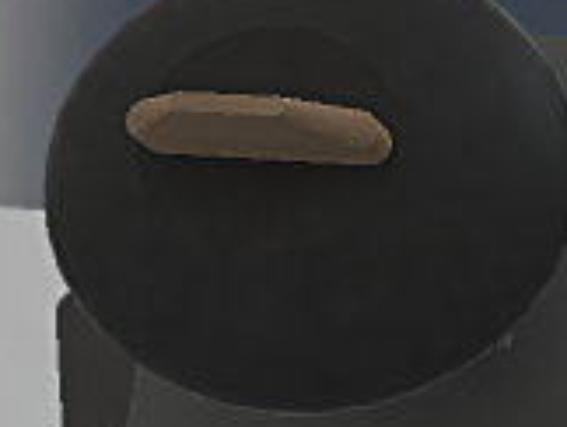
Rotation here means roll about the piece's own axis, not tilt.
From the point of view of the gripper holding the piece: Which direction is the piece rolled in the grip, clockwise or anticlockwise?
Anticlockwise
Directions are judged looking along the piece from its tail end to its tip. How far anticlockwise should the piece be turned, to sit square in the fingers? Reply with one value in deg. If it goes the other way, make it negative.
-14
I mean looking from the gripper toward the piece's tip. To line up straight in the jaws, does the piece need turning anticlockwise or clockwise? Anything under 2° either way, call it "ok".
Clockwise
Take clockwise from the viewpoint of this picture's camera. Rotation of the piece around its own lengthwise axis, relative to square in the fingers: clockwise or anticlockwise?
Clockwise
